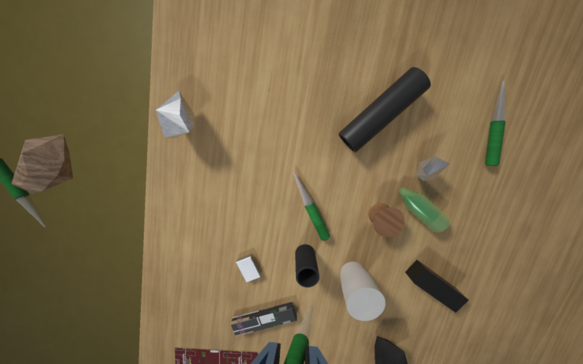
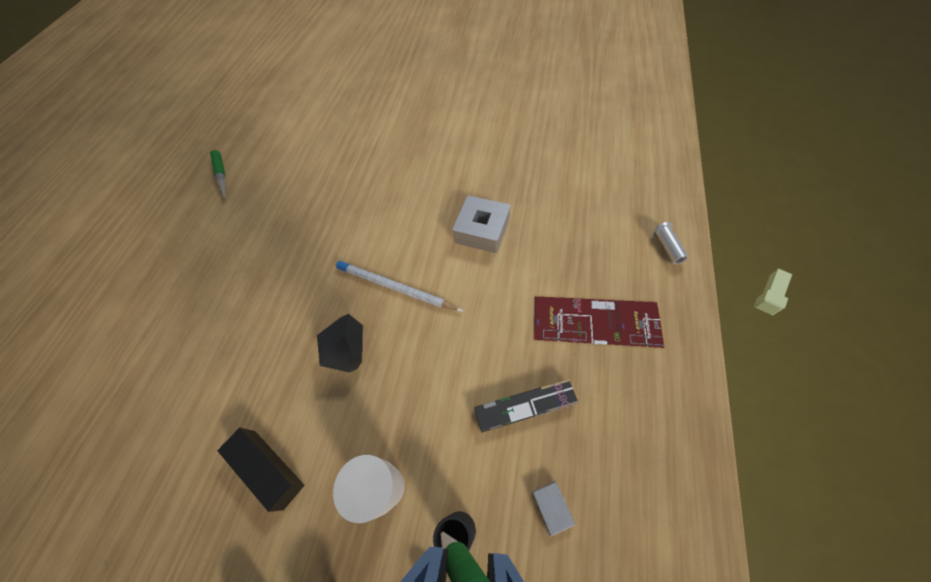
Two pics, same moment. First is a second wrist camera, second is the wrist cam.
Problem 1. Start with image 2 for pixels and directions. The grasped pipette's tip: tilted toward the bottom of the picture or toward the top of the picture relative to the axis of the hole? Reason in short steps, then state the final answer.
Tip at (442, 534)
50 mm back along its center line: (465, 575)
If it were straight, that would be at (421, 552)
The difference has a component of 23.0 px toward the bottom of the picture
At about 3.95 px/mm, that's 23.0 / 3.95 = 5.8 mm
Its back end leans asin(5.8 / 50) = 7° that way, so its tip points toward the top of the picture
So: up

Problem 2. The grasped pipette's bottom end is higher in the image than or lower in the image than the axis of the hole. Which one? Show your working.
Tip at (442, 534), hole at (452, 538)
Gap along the axis ≈ 26.4 mm
Pushed straight in, it lands at (450, 528)
Its miss has a component of 10.4 px toward the top of the picture
Scale that way ≈ 2.41 px/mm
Offset = 10.4 / 2.41 = 4.3 mm
So: higher

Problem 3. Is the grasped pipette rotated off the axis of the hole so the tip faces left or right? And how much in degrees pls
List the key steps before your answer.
Tip at (442, 534)
50 mm back along its center line: (465, 575)
If it were straight, that would be at (421, 552)
The difference has a component of 43.6 px right
At about 3.18 px/mm, that's 43.6 / 3.18 = 13.7 mm
Its back end leans asin(13.7 / 50) = 16° that way, so its tip points left
So: 16° left
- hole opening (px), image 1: (307, 277)
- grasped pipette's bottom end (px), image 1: (312, 306)
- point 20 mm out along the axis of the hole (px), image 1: (309, 294)
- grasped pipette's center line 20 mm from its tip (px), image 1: (305, 326)
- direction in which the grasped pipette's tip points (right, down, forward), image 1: [0.28, -0.10, 0.96]
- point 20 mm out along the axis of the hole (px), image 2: (447, 544)
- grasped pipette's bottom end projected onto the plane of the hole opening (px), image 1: (309, 282)

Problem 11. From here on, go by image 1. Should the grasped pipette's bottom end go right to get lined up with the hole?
no

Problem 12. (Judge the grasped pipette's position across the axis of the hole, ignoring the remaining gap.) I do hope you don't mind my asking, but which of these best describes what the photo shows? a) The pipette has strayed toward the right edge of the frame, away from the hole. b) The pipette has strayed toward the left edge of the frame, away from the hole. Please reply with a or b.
a
